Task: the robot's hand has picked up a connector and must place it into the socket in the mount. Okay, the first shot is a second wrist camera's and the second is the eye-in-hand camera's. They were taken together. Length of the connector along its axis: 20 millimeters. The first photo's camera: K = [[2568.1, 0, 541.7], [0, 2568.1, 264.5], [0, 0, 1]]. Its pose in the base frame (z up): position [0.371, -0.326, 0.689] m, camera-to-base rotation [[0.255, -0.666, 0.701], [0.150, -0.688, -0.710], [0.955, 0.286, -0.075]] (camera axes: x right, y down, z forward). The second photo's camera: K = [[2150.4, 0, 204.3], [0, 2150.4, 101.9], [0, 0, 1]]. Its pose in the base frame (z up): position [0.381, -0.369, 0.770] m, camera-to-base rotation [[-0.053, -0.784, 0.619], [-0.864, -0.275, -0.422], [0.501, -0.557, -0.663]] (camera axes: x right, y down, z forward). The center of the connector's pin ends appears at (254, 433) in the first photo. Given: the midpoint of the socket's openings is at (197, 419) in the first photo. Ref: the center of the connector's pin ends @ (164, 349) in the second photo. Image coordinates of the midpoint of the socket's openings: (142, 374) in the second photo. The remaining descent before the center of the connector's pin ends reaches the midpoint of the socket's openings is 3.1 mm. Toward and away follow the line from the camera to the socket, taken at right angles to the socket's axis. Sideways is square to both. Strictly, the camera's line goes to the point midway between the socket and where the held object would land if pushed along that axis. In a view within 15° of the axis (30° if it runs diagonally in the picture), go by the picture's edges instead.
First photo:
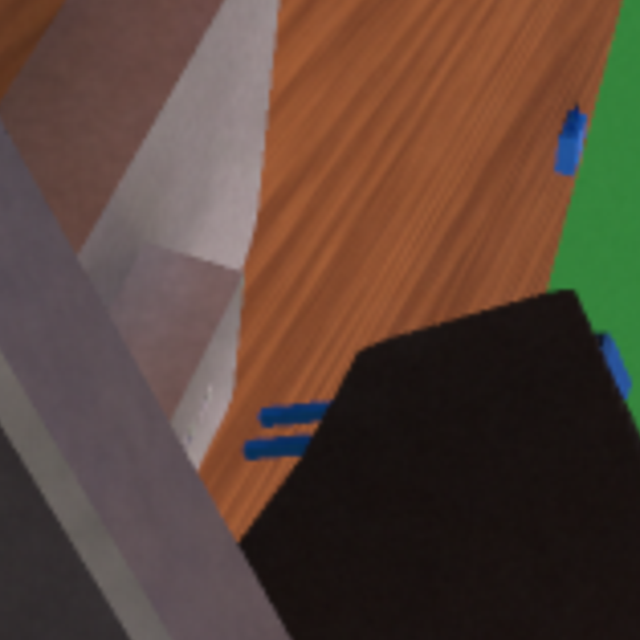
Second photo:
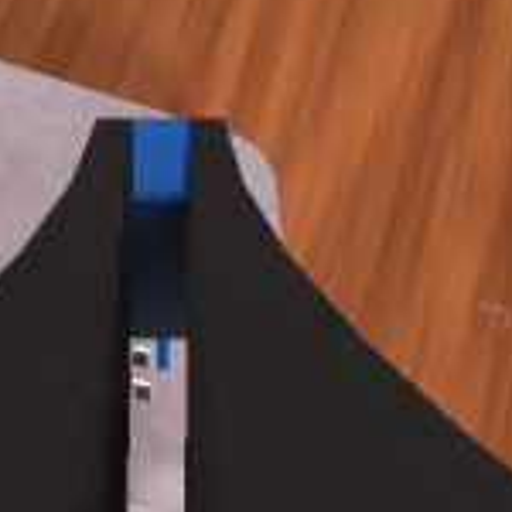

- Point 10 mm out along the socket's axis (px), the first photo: (378, 475)
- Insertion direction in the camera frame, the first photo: [-0.96, -0.29, 0.08]
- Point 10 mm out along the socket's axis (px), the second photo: (219, 298)
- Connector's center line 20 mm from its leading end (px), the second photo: (159, 159)
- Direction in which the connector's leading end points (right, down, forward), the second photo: [0.00, 0.64, 0.77]
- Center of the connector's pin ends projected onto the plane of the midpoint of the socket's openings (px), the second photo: (140, 372)
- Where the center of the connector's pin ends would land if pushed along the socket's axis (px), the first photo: (198, 416)
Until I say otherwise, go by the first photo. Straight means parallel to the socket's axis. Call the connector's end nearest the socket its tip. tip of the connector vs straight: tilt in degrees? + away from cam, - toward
+23°
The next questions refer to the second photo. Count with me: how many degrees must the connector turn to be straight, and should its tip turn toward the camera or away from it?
19 degrees, toward the camera.
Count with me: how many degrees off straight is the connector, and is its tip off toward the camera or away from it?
19 degrees, away from the camera.
